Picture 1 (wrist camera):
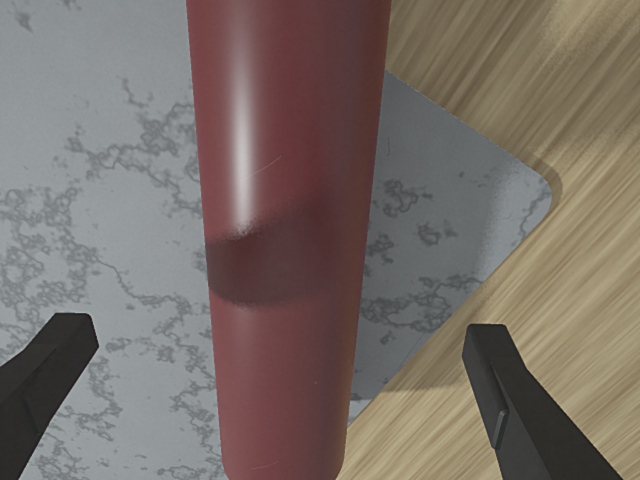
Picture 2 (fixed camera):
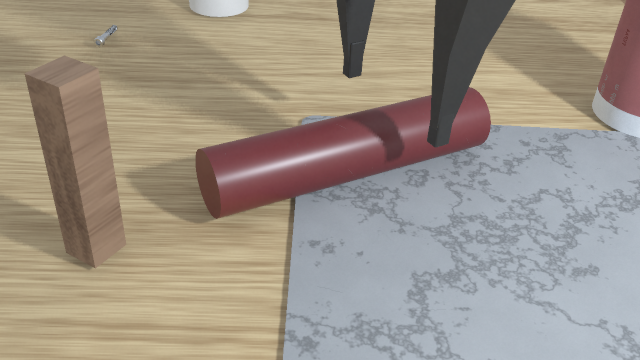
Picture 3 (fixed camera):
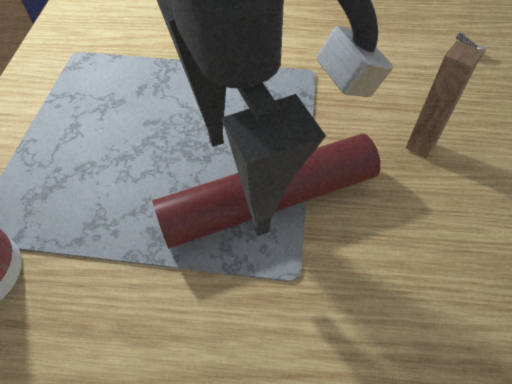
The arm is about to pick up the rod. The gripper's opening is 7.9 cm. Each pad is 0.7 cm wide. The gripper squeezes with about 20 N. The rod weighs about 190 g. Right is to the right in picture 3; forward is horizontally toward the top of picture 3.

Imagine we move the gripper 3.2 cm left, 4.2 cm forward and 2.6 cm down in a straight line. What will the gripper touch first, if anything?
The rod
